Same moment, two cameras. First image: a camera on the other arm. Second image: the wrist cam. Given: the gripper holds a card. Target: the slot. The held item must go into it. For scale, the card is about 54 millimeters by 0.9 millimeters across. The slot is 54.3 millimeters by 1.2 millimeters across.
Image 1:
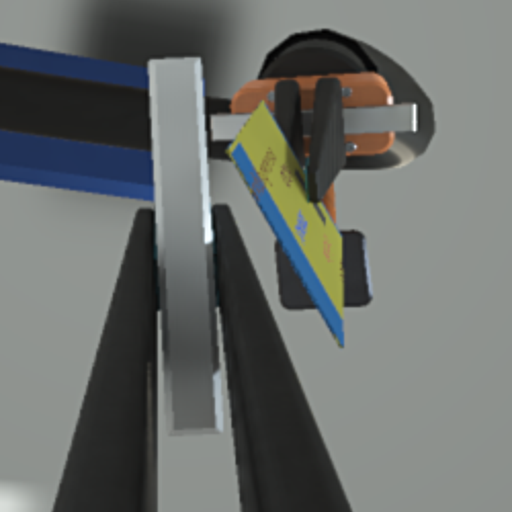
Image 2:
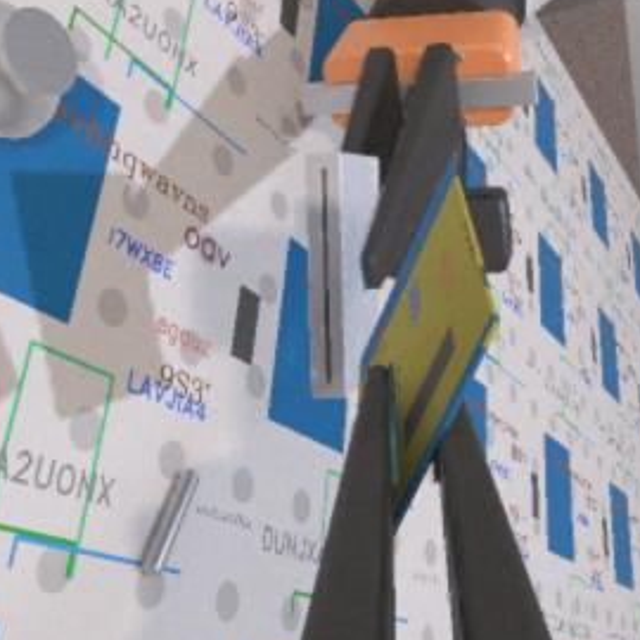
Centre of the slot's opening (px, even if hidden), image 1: (184, 236)
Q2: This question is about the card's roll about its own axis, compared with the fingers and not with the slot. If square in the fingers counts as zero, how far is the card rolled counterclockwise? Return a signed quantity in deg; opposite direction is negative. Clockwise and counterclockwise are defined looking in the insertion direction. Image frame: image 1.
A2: -25.7
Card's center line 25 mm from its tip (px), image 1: (290, 218)
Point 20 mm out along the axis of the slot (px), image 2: (300, 284)
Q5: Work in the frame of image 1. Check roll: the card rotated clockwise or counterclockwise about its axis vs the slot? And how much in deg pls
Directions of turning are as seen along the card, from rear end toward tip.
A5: 25.7 deg clockwise
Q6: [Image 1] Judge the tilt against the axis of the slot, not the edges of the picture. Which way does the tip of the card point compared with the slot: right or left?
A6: Left
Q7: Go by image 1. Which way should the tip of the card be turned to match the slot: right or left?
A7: Right
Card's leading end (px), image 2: (405, 263)
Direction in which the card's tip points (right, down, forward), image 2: [0.00, -0.31, 0.95]
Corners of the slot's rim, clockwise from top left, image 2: (320, 172), (325, 172), (330, 378), (325, 378)
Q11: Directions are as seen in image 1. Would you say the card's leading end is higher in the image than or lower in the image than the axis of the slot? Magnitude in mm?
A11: 2.9 mm lower
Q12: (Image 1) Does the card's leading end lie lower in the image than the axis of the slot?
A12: Yes
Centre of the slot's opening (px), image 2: (325, 275)
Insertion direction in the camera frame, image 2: [0.22, -0.03, 0.97]
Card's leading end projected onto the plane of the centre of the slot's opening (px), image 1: (292, 250)
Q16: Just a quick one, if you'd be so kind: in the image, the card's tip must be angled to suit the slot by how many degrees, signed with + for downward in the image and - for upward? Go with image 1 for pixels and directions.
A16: -17.3°
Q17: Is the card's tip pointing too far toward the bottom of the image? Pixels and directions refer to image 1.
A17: Yes
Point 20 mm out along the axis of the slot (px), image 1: (184, 236)
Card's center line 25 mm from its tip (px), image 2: (407, 307)
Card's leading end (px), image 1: (284, 249)
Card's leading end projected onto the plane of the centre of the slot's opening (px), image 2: (416, 259)
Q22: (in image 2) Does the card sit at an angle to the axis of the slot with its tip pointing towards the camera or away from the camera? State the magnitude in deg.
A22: 6.6 deg away
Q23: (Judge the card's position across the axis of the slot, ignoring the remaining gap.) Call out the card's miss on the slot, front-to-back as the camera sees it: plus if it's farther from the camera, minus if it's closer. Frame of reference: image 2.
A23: -23.5 mm
